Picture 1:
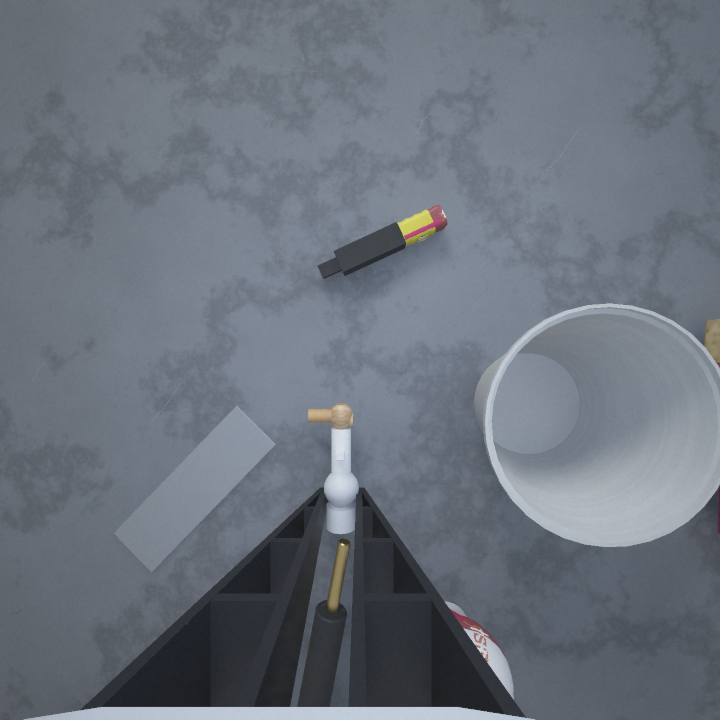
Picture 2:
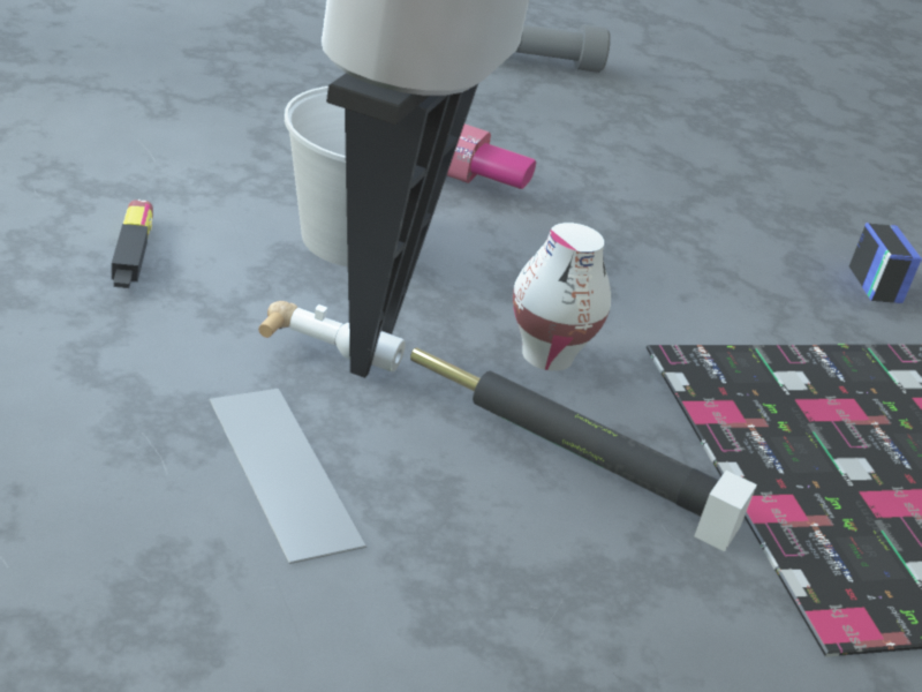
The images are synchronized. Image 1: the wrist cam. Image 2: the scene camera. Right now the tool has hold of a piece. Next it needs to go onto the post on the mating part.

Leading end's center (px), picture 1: (341, 527)
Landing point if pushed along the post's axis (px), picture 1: (339, 537)
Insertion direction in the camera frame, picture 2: [0.85, 0.41, -0.34]
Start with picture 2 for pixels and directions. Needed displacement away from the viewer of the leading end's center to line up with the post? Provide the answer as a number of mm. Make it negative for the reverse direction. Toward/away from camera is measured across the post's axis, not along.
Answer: +0.6
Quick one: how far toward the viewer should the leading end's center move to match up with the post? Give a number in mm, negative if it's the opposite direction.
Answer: -0.6
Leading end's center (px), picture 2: (398, 356)
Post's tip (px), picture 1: (344, 541)
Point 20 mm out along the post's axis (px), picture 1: (353, 492)
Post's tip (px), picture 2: (413, 353)
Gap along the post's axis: 4.4 mm
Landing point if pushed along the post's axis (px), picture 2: (409, 361)
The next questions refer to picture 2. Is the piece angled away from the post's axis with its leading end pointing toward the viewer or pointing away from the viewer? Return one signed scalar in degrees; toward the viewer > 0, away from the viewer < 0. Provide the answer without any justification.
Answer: -9
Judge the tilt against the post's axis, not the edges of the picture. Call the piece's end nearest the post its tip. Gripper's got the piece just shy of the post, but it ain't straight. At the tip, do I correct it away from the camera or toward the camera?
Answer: Toward
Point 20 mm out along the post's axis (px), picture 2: (366, 330)
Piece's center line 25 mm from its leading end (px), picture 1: (341, 465)
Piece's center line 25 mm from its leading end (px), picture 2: (334, 332)
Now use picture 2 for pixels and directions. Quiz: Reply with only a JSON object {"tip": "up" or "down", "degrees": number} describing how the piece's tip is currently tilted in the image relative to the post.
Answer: {"tip": "up", "degrees": 6}
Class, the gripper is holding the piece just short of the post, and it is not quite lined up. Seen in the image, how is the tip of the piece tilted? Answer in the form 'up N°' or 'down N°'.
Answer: up 6°
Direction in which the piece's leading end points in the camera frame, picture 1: [0.00, 1.00, 0.00]
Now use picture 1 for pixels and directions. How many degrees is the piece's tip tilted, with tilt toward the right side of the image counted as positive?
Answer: 11°
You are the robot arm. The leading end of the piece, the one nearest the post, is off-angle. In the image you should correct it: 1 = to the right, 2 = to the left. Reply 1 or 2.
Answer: 2
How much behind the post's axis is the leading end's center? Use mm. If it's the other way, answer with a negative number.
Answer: +2.0
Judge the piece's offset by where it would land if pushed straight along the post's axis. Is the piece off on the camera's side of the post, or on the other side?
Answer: the other side
